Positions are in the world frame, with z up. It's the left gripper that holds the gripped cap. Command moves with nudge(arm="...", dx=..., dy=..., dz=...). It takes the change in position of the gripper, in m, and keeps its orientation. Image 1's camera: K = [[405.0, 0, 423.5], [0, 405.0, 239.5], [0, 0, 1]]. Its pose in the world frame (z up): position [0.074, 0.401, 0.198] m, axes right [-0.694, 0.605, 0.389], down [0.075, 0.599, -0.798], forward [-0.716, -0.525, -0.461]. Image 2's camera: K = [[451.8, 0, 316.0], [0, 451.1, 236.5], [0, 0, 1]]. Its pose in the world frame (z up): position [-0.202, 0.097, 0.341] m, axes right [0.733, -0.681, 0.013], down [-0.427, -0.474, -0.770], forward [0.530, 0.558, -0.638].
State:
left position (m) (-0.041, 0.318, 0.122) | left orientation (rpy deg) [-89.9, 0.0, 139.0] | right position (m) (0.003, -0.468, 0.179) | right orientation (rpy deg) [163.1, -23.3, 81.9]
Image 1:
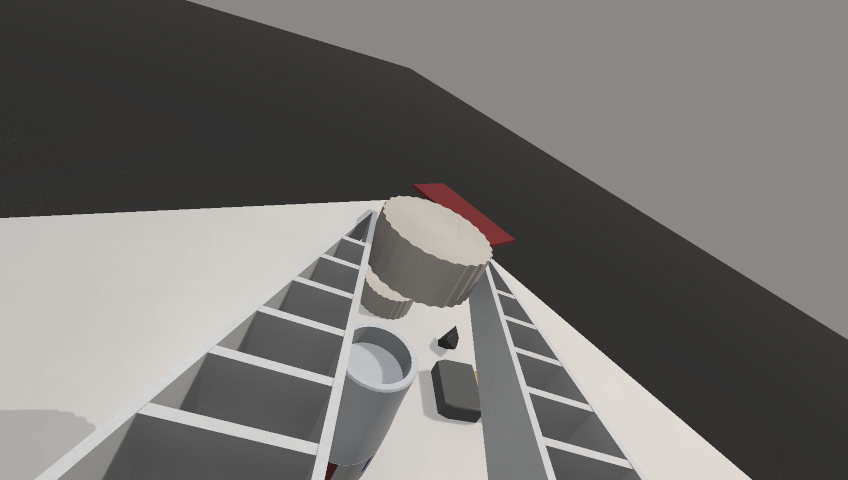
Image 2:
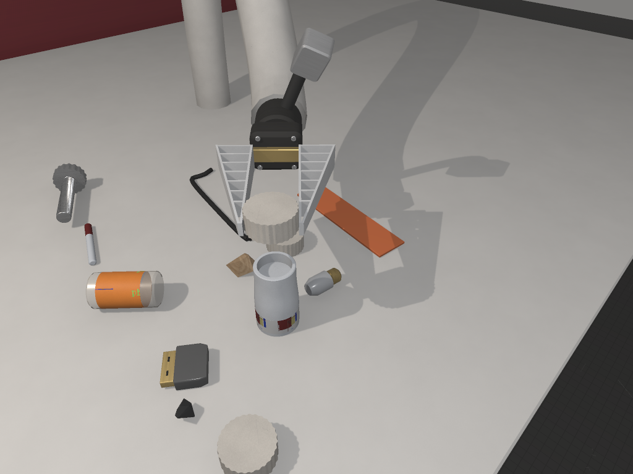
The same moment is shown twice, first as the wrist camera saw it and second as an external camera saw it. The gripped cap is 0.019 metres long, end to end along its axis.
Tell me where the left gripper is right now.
(-0.041, 0.318, 0.122)
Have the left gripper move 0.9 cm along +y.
nudge(arm="left", dx=0.000, dy=0.009, dz=0.000)
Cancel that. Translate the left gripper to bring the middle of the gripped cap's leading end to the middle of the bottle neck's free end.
nudge(arm="left", dx=0.002, dy=0.003, dz=-0.045)
